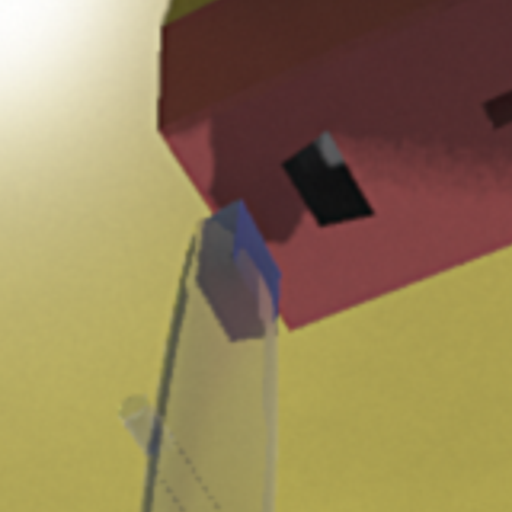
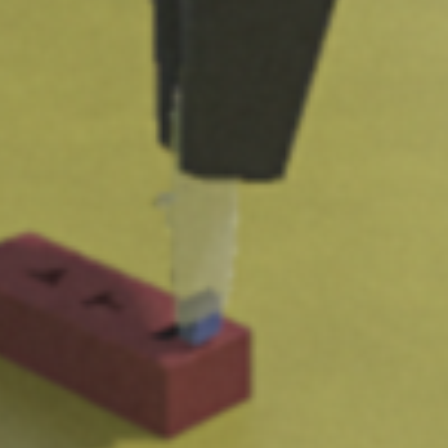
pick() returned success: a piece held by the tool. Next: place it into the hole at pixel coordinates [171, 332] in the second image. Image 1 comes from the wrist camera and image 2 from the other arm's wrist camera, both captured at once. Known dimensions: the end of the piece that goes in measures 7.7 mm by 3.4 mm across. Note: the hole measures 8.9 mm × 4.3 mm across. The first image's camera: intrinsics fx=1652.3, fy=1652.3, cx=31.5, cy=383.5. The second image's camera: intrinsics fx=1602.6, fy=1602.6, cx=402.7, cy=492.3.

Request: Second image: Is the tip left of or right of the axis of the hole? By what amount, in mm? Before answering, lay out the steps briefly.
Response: Tip at (201, 335), hole at (171, 332)
Gap along the axis ≈ 2.0 mm
Pushed straight in, it lands at (201, 344)
Its miss has a component of 30.1 px right
Scale that way ≈ 5.51 px/mm
Offset = 30.1 / 5.51 = 5.5 mm
So: Right, 5.5 mm
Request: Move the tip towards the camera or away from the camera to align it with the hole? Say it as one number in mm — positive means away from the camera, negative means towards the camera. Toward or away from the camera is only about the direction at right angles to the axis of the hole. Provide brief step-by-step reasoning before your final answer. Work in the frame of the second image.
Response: The second image: tip at (201, 335), hole at (171, 332)
The first image: tip at (240, 240), hole at (326, 185)
Let g be the gap along the axis, d the offset away from the second image's camera, and s the offset to the right in the second image
s ≈ 5.5 mm
In the second image it looks -0.5 mm out along the axis: 0.89 g + 0.45 d = -0.5
In the first image it looks -6.8 mm across the axis (right is positive): 0.91 d - 0.42 s = -6.8
Solving: g = 1.9 mm, d = -4.9 mm
So: 4.9
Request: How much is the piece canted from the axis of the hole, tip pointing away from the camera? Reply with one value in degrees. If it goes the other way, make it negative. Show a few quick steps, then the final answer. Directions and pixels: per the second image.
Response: Tip at (201, 335)
30 mm back along its center line: (204, 184)
If it were straight, that would be at (202, 178)
The difference has a component of 5.6 px towards the camera
At about 2.21 px/mm, that's 5.6 / 2.21 = 2.5 mm
Its rear end leans asin(2.5 / 30) = 5° that way, so its tip points away from the camera
So: 5
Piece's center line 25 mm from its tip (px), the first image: (215, 468)
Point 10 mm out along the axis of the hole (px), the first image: (333, 268)
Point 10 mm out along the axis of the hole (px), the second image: (171, 282)
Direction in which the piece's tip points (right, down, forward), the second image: [-0.09, 0.79, 0.60]
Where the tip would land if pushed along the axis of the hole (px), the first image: (240, 225)
